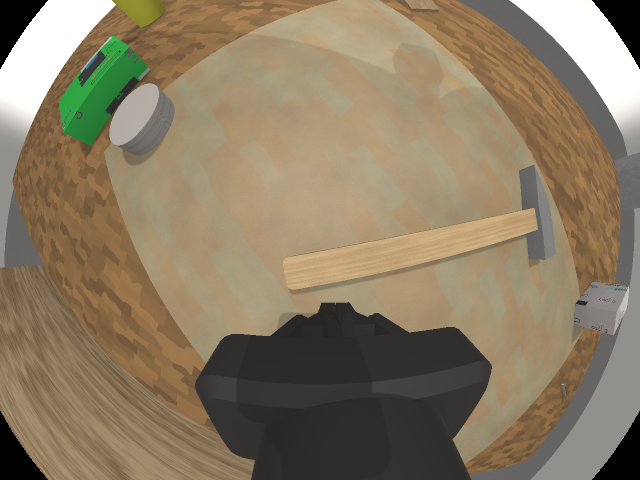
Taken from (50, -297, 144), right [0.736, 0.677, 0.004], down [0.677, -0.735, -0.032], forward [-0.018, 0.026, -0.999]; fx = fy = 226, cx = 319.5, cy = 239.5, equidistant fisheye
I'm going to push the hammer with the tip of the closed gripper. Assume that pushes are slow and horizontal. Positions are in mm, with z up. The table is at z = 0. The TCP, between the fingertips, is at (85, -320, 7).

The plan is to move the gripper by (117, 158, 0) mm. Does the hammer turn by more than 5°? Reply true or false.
true
